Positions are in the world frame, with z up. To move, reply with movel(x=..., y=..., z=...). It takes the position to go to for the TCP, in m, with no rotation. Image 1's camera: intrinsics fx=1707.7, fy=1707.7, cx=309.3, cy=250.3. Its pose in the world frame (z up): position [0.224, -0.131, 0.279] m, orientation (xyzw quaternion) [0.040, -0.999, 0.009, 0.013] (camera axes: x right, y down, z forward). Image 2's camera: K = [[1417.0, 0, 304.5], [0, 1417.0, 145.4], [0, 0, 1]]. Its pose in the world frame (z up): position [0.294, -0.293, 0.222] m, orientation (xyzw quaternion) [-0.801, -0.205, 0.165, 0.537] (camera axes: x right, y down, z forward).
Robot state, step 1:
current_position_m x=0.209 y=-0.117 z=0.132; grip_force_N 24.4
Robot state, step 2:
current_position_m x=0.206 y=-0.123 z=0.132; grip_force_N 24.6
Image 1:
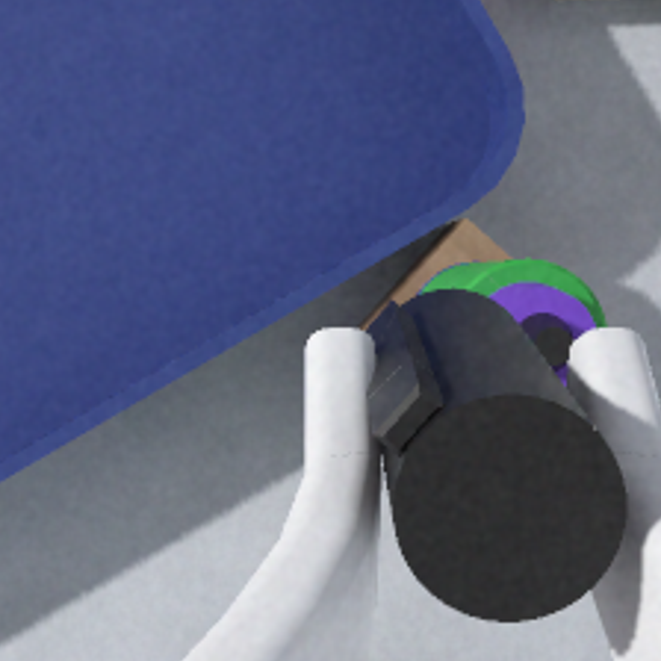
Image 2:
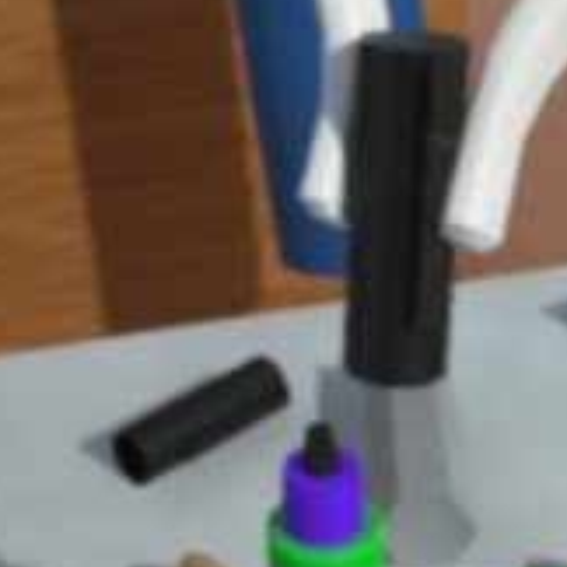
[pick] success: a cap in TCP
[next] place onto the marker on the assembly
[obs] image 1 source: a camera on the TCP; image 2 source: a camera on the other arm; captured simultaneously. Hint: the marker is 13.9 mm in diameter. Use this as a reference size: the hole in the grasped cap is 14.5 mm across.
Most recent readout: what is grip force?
24.6 N

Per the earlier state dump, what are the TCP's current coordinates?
x=0.206 y=-0.123 z=0.132

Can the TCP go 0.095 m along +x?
movel(x=0.301, y=-0.123, z=0.132)
